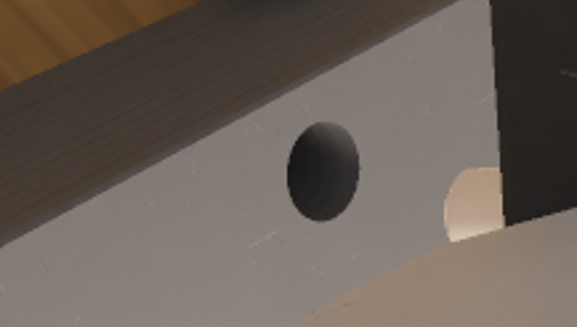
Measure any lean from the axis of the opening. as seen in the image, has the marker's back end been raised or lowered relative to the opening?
it's been raised.
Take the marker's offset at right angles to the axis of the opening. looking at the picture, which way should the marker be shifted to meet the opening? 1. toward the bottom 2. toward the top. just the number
2
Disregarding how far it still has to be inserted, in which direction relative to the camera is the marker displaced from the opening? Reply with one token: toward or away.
toward
